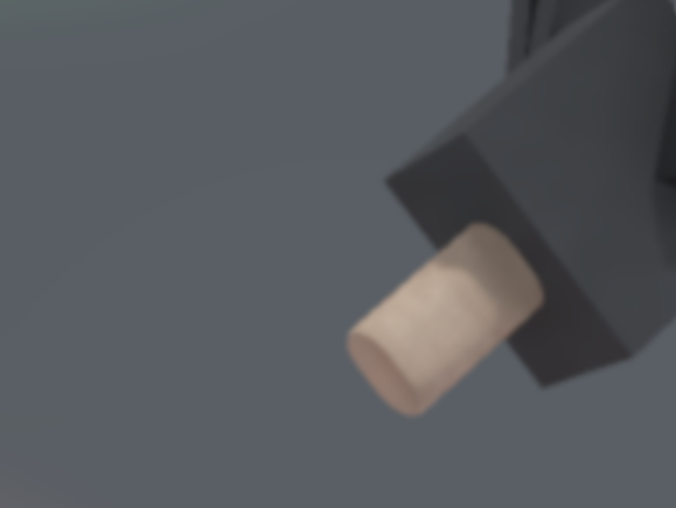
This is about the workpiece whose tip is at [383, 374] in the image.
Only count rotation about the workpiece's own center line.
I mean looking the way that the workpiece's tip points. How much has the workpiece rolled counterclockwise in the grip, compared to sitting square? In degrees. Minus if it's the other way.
-14

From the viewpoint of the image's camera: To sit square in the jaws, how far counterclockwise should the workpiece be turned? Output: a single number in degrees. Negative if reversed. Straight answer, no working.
-14

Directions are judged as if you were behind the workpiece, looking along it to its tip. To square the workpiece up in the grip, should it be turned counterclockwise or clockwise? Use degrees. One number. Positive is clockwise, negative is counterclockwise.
-14
